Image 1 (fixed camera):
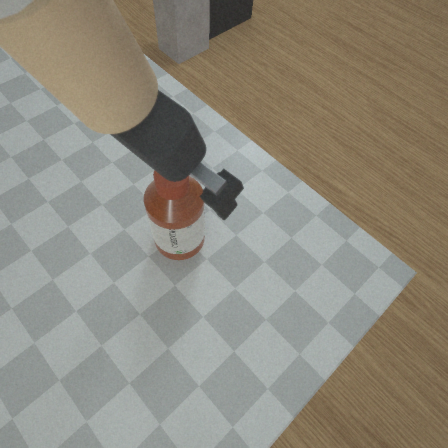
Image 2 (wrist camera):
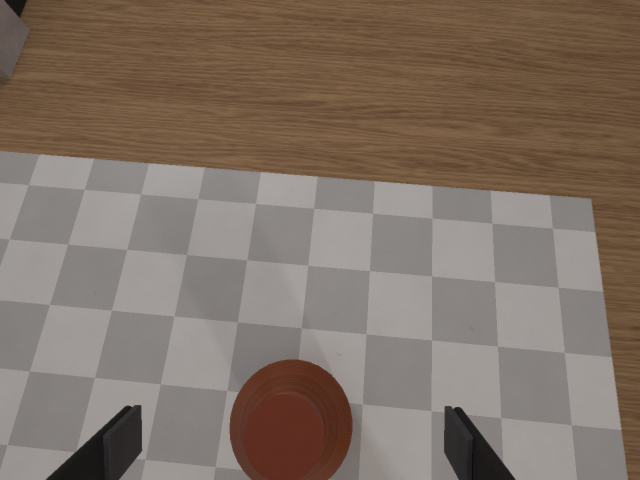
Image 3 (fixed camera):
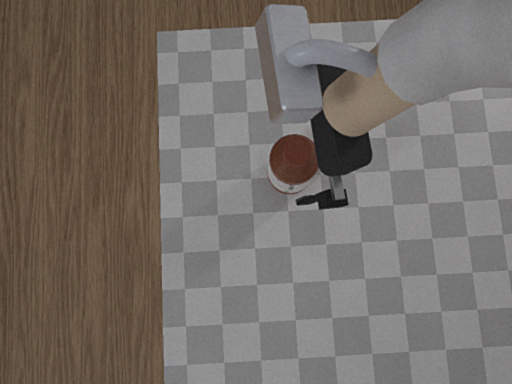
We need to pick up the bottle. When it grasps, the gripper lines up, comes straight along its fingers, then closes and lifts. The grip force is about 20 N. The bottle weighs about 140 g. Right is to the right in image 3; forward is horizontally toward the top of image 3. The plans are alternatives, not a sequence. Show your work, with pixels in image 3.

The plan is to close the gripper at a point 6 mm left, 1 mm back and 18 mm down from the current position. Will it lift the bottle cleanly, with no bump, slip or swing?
Open fingertips: (278, 103) and (294, 202)
Their height above the table: 95 mm
Way in: clear.
The fingers overlap it by 17 mm from their tips.
Width at the pads: 27 mm
Once gripped, the pads press on it head-on.
Weight: about 140 g
Center of mass: (292, 164)
The pads can hold that.
Answer: Yes.

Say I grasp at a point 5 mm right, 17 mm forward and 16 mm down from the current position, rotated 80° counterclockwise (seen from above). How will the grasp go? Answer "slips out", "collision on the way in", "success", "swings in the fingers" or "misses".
Open fingertips: (246, 132) and (349, 135)
Their height above the table: 97 mm
Way in: clear.
The fingers overlap it by 4 mm from their tips.
They meet a corner or a slope.
That's too steep for friction to hold.
Answer: slips out

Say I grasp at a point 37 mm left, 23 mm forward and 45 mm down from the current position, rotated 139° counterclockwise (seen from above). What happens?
Open fingertips: (229, 176) and (281, 98)
Their height above the table: 68 mm
Way in: clear.
Between the pads: nothing. They close 16 mm to the side of it.
Answer: The fingers miss it, and close on air.
